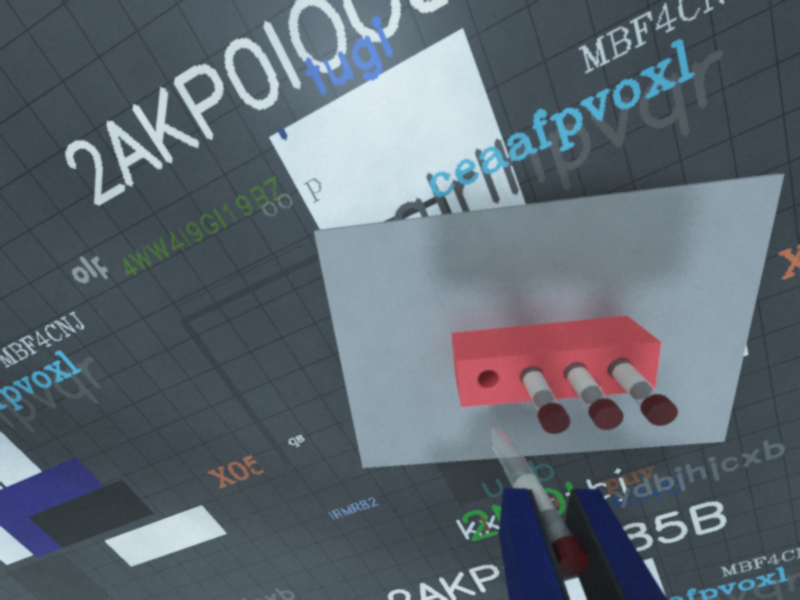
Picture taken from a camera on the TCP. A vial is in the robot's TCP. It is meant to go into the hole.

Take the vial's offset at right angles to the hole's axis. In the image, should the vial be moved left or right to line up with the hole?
Right
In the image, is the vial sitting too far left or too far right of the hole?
Left
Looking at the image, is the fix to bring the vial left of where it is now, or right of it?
The fix is to bring it right.
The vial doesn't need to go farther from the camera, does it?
No, it doesn't.
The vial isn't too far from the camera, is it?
Yes, it is.
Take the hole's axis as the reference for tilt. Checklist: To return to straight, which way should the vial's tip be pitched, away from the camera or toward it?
The tip should be pitched 5° away from the camera.
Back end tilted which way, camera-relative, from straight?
Away from the camera.
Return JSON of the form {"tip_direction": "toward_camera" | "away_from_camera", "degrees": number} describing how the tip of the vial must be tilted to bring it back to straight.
{"tip_direction": "away_from_camera", "degrees": 5}
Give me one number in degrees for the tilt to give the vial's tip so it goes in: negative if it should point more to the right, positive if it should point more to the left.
-11°
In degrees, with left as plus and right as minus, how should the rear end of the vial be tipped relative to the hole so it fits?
+11°
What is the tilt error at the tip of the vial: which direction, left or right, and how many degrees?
Left, 11°
